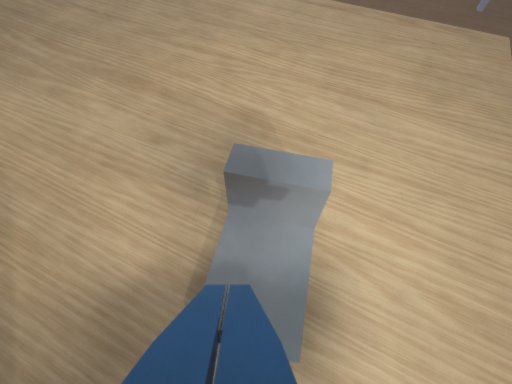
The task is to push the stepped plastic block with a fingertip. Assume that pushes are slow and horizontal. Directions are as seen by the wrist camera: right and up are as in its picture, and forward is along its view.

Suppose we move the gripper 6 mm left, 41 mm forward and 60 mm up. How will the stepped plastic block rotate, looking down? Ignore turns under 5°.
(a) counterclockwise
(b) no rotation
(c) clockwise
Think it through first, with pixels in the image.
The push goes from [228, 288] to [225, 160].
In the image, it goes mostly up.
The center of mass is at [268, 226]. Projected to the push's height, it's at [271, 204].
The push's line passes left of the center of mass.
Pushing up, left of the center of mass, turns it clockwise.
Answer: c

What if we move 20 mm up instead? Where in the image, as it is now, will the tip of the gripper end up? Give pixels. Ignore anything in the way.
[228, 241]

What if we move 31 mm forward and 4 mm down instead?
[234, 275]

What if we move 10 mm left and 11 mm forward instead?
[210, 279]
